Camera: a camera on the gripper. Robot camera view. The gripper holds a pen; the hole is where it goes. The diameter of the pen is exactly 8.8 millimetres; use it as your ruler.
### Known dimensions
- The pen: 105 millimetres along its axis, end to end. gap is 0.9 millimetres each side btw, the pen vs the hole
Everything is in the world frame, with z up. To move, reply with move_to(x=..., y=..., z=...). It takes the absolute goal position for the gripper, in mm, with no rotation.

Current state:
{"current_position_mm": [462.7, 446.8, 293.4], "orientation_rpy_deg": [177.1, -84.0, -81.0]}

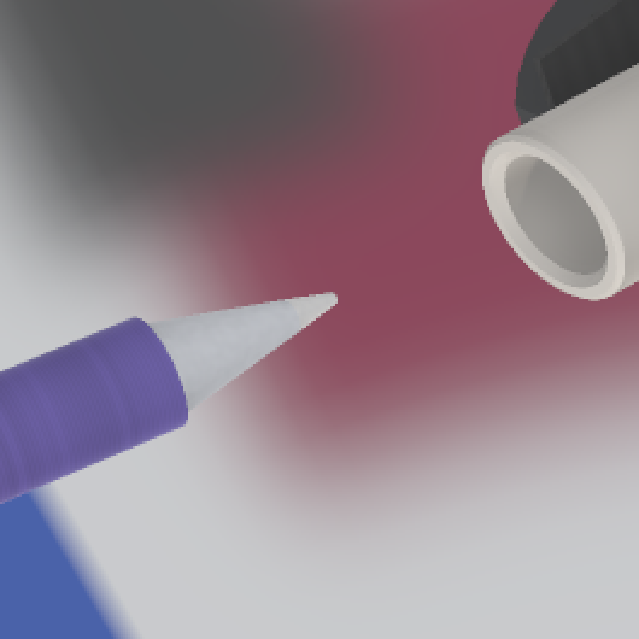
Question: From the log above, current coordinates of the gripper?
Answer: [462.7, 446.8, 293.4]

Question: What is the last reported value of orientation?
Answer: [177.1, -84.0, -81.0]
